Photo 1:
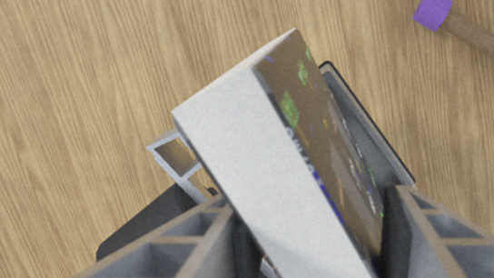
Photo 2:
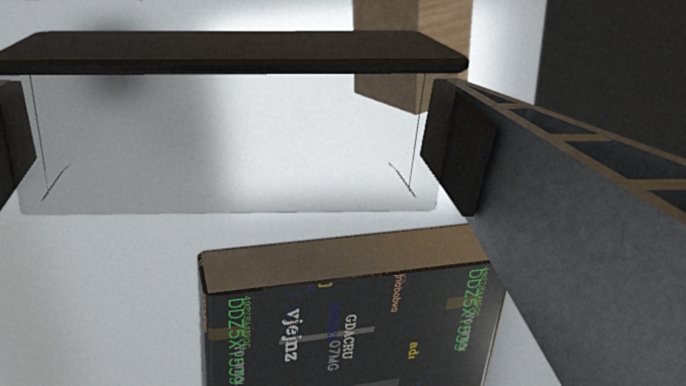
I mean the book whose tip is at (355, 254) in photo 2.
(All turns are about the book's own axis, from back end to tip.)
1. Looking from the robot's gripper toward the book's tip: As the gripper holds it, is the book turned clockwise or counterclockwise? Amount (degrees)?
Counterclockwise, 29 degrees
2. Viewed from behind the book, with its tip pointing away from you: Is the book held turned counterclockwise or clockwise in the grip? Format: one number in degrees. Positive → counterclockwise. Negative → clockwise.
29
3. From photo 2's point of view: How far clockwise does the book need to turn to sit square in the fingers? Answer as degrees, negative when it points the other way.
-29
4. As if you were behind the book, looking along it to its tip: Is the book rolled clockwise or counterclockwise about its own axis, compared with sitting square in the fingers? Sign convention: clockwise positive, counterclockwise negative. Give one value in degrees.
-29
